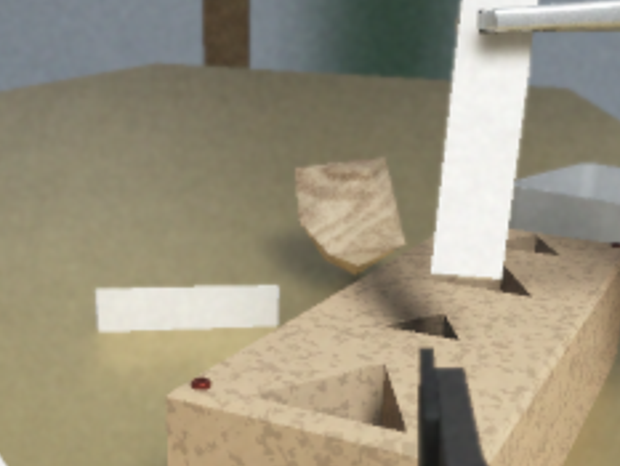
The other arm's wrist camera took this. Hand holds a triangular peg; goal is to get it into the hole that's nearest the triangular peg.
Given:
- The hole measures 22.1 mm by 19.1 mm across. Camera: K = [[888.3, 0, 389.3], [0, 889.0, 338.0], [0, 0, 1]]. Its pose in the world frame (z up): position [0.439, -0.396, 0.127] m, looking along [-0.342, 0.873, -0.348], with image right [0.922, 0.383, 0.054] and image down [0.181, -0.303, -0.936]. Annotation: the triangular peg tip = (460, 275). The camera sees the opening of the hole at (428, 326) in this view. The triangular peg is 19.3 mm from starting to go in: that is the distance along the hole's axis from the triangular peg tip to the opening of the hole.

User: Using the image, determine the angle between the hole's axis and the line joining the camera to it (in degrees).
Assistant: 71

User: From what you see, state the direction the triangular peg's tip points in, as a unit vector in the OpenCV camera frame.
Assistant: [-0.11, 0.98, 0.19]

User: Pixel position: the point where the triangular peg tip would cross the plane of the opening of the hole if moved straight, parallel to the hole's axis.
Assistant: (454, 347)

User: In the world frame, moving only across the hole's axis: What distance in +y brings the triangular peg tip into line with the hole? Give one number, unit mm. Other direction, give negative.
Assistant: 12.0

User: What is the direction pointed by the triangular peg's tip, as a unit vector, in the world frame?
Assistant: [0.01, -0.17, -0.99]

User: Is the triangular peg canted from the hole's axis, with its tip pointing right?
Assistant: no

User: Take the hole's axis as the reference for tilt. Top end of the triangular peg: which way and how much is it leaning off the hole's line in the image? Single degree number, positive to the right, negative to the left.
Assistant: 2°

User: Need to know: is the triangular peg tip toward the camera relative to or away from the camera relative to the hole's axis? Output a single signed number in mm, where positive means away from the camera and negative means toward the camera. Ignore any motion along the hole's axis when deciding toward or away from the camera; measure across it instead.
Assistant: -14.9

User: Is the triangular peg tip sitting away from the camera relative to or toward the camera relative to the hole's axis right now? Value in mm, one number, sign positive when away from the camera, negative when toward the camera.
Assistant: -14.9

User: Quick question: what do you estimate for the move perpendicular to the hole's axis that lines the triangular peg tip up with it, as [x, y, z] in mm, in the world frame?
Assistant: [-11.3, 12.0, 0.0]

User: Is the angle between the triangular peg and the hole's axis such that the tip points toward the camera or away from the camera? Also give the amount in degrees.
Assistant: 9° toward

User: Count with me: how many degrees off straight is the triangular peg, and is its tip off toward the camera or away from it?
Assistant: 9 degrees, toward the camera.

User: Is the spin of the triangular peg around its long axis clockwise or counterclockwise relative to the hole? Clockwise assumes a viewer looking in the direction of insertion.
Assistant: counterclockwise

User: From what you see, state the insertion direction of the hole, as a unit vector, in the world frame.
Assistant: [0.00, 0.00, -1.00]
